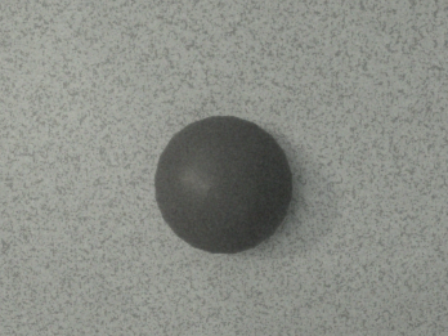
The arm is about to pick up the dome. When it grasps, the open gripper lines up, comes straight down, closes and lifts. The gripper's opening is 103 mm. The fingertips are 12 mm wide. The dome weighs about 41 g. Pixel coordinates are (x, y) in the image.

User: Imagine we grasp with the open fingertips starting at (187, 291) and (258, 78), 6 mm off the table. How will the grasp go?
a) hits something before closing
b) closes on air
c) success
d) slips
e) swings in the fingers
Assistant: c
